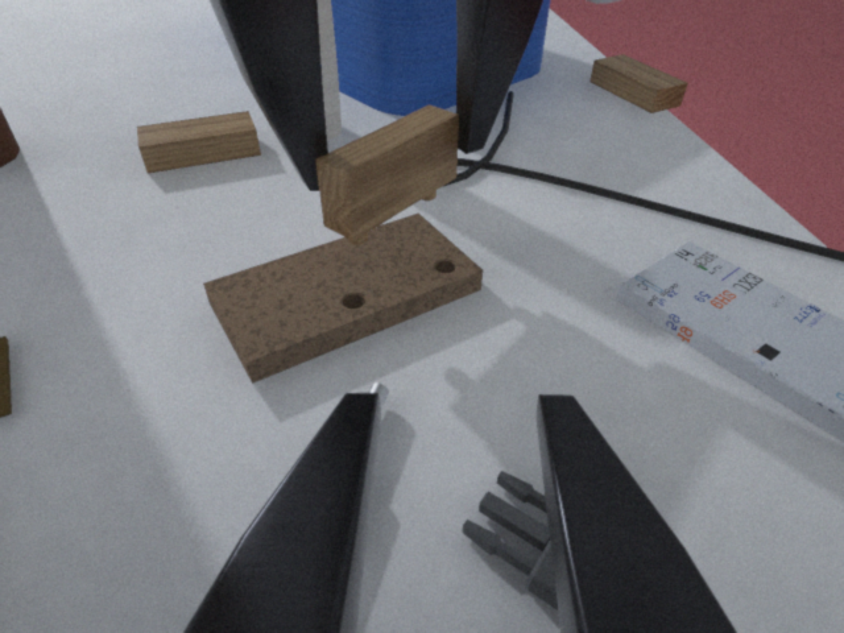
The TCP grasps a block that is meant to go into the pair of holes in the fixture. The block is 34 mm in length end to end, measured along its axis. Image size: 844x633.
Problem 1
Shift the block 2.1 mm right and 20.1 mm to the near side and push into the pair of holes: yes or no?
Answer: No. Roll the block 19° clockwise, as seen from its upper end. Then make that move, and guide it straight in.

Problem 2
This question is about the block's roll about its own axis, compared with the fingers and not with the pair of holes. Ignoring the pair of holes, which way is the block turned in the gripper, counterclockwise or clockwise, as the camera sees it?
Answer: It's turned counterclockwise in the gripper.

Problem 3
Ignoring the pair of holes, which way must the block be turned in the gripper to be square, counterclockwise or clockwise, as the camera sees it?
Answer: It must be turned clockwise in the gripper.

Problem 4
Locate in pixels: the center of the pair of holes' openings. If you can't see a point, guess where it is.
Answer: [401, 282]

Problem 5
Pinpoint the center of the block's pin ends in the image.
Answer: [394, 217]

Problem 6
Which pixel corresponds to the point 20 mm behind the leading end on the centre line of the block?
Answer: [393, 171]

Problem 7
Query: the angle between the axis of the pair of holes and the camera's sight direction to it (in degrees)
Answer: 51

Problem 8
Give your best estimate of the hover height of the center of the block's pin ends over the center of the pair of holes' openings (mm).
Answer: 16.9

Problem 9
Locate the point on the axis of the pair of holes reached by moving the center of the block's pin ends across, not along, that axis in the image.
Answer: [400, 247]

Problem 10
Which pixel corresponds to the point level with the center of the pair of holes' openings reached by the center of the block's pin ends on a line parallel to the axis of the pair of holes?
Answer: [395, 252]

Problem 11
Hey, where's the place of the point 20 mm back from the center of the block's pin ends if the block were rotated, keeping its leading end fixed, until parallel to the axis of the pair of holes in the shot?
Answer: [393, 171]
